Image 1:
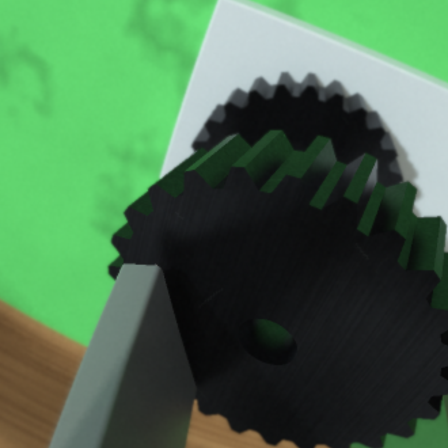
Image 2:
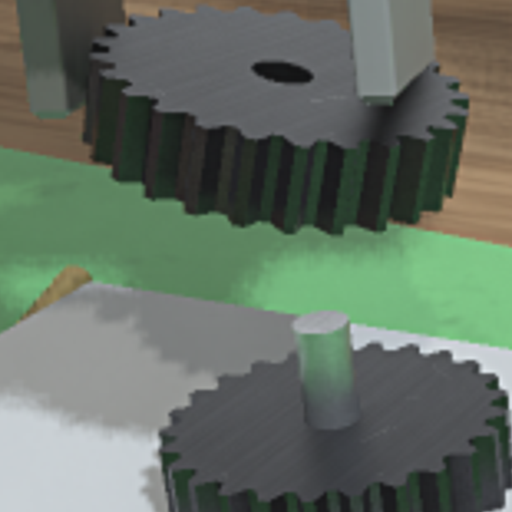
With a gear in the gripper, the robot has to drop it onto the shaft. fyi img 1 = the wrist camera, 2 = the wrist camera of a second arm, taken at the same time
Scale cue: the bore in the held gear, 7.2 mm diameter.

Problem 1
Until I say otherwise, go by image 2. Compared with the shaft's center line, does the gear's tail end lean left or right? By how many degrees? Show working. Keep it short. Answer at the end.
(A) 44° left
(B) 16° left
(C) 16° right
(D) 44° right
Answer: Leading end at (270,154)
10 mm back along its center line: (282,75)
If it were straight, that would be at (258,73)
The difference has a component of 23.3 px right
At about 8.74 px/mm, that's 23.3 / 8.74 = 2.7 mm
Its tail end leans asin(2.7 / 10) = 16° that way, so its leading end points left
=> C
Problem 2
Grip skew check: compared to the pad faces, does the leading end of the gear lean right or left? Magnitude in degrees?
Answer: 16° left
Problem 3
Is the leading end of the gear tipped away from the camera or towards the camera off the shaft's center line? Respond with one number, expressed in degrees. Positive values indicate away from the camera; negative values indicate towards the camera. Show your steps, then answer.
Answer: If it were straight, the gear would be seen about 71° from end-on
It's seen about 68° from end-on
Its tail end leans 71 - 68 = 3° towards the camera, so its leading end points away from the camera
=> +3
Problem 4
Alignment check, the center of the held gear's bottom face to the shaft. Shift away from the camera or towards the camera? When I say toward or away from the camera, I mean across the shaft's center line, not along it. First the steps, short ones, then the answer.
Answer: Image 2: leading end at (270,154), shaft at (320,322)
Image 1: leading end at (295,290), shaft at (289,225)
Let g be the gap along the axis, d the offset away from image 2's camera, and s the offset to the right in image 2
s ≈ -3.1 mm
In image 2 it looks 20.1 mm out along the axis: 0.92 g + 0.39 d = 20.1
In image 1 it looks 8.3 mm out along the axis: 0.51 g + 0.79 d + 0.33 s = 8.3
Solving: g = 23.2 mm, d = -3.2 mm
=> Away
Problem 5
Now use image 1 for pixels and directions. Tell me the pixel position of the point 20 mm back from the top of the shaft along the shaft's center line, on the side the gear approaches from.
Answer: (281,297)
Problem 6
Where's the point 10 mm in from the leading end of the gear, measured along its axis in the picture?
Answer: (268,340)
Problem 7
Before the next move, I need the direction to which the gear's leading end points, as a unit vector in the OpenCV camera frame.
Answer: [0.27, -0.35, 0.89]
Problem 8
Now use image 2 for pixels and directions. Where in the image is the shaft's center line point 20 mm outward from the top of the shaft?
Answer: (299,168)
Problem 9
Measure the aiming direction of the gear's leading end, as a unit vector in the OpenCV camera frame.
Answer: [-0.18, 0.89, 0.41]
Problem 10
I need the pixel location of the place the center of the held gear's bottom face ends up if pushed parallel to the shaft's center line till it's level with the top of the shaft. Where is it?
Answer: (296,335)
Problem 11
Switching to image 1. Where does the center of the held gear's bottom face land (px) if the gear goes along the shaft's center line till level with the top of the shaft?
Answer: (301,206)
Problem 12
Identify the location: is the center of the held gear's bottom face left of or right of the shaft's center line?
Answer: Right
